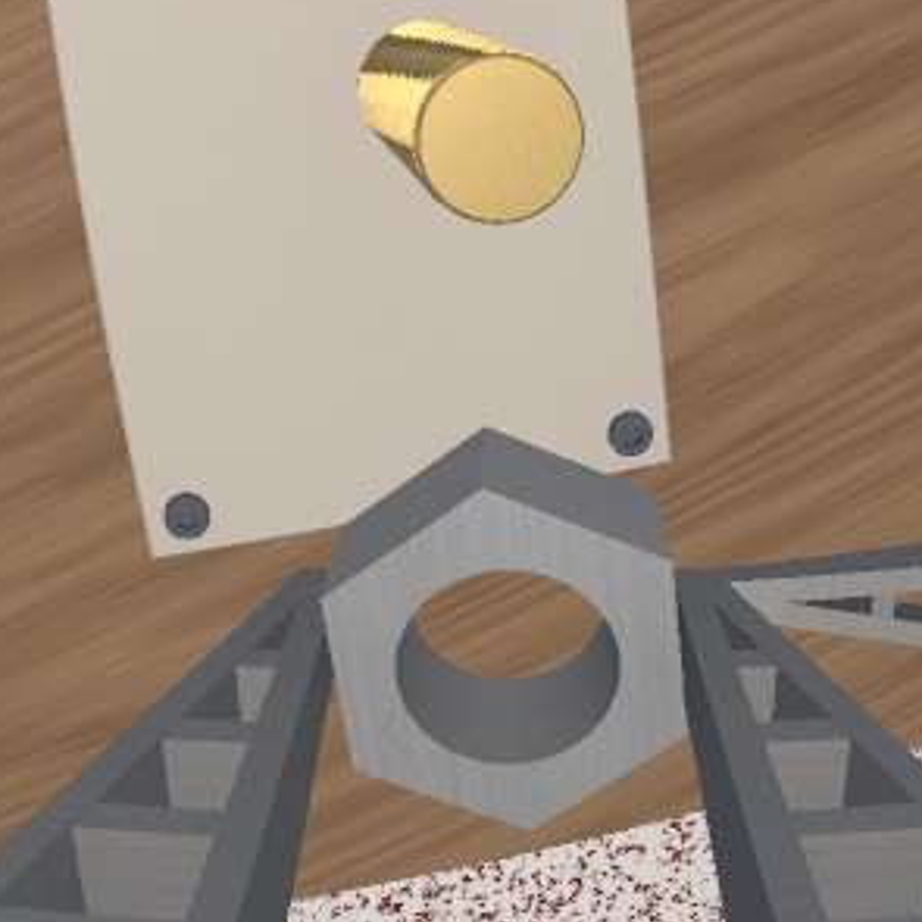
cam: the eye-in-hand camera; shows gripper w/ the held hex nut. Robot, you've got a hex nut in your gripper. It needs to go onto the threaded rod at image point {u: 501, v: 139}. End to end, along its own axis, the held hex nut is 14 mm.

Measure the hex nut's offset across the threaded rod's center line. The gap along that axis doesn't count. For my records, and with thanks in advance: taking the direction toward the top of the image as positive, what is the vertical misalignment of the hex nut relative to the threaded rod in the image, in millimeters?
-35 mm

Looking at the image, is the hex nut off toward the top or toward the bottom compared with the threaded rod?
It's off toward the bottom of the image.

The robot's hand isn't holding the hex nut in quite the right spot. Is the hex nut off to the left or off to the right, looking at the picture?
It's off to the left.

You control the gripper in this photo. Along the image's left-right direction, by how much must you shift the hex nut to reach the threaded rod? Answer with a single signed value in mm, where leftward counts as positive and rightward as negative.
-3 mm

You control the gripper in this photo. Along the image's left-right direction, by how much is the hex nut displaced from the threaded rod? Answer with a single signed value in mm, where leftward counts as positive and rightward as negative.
+3 mm

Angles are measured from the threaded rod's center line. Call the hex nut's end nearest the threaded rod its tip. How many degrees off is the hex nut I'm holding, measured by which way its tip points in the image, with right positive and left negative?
12°
